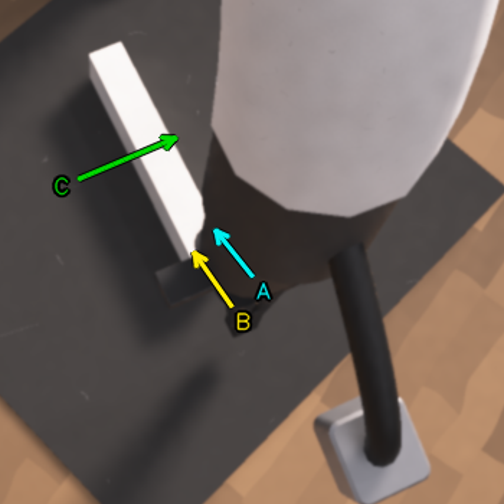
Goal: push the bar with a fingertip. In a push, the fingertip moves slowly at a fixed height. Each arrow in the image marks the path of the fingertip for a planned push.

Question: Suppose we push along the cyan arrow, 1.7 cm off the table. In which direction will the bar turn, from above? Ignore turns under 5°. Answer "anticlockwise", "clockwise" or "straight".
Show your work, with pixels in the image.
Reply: The push goes from (252, 275) to (215, 230).
In the image, it goes mostly up.
The center of mass is at (157, 162).
The push's line passes through the center of mass.
Pushing up, through the center of mass, slides it with almost no turn.
Answer: straight
